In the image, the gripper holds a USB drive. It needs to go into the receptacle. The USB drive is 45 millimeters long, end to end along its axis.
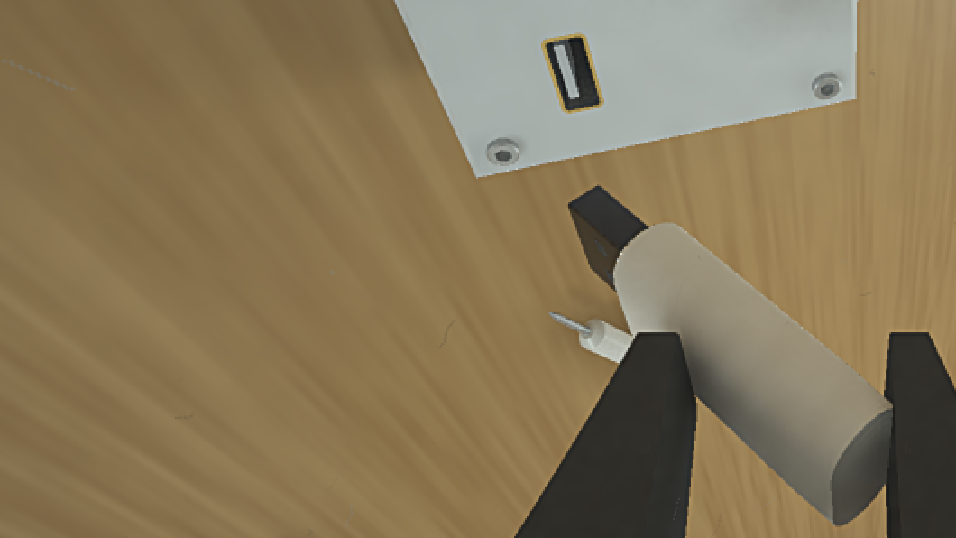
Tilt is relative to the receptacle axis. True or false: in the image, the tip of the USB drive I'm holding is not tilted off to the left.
False

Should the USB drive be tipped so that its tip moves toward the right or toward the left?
Its tip should move toward the right.

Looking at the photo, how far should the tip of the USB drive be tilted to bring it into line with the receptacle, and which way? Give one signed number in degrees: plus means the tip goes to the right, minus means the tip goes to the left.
28°

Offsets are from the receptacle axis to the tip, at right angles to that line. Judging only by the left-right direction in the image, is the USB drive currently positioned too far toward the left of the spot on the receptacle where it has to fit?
Yes

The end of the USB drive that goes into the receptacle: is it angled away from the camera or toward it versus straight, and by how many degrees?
Away from the camera, 6°

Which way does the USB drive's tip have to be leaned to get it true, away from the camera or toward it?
Toward

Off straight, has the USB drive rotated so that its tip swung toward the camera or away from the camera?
Away from the camera
